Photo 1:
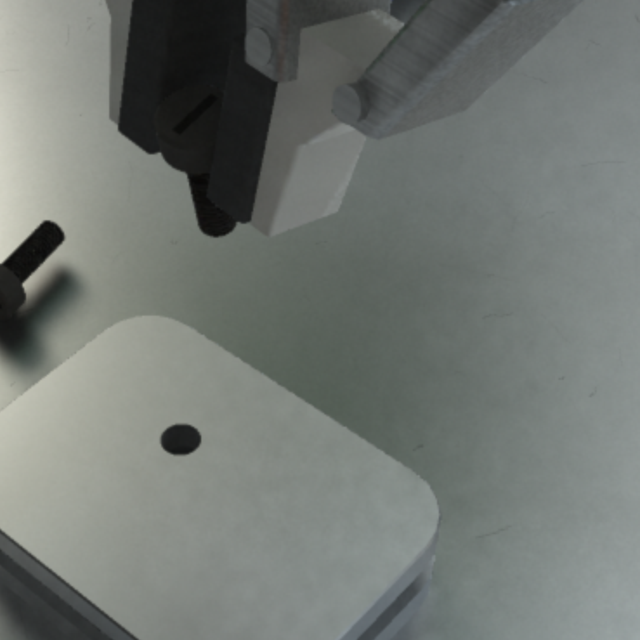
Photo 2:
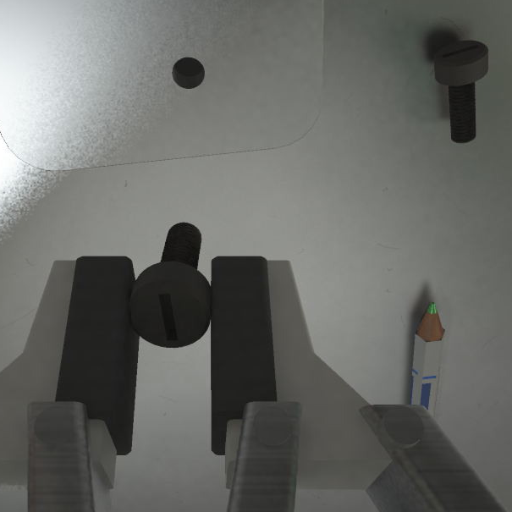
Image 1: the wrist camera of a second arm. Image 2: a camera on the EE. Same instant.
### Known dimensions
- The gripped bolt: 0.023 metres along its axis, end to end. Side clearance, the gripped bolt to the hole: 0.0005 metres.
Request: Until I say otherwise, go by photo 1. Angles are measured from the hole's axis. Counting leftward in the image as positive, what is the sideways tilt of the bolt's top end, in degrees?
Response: 6°
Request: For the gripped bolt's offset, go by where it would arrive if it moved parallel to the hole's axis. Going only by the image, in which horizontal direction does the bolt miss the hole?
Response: Rightward
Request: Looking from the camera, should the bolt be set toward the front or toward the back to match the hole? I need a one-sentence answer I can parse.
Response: It should be set toward the front.
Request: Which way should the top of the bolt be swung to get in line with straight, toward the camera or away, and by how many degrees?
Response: Away from the camera, 10°
